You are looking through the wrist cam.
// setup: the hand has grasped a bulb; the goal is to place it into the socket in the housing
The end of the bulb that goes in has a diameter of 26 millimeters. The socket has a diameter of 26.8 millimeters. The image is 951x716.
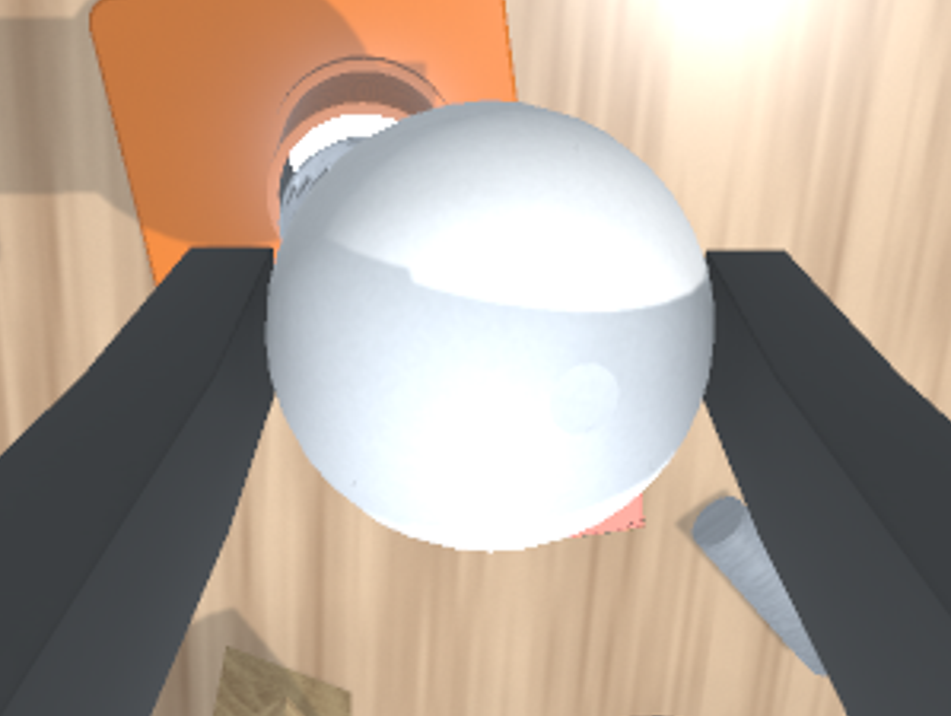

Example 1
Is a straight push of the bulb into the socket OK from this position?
No. Swing the bulb's tail end 15 degrees left and 6 degrees farther from the camera, pivoting on its leading end. Then slide it straight in.
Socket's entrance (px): [363, 196]
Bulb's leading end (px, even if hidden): [361, 217]
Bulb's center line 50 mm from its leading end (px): [473, 308]
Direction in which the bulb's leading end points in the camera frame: [-0.37, -0.23, 0.90]
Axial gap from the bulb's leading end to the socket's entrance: 11.1 mm
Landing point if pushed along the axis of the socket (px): [361, 195]
